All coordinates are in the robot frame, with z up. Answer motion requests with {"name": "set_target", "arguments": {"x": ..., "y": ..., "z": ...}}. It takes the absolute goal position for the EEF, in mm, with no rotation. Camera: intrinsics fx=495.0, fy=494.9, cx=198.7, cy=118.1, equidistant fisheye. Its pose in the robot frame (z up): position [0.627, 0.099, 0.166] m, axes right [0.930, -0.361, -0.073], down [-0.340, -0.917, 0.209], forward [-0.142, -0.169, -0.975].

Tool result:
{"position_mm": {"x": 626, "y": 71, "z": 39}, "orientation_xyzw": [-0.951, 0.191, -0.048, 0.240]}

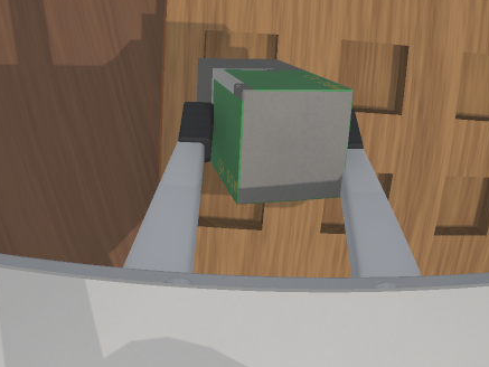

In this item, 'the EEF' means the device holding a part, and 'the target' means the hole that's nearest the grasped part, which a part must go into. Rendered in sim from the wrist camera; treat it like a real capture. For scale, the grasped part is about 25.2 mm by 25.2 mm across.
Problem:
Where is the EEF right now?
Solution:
{"x": 626, "y": 71, "z": 39}
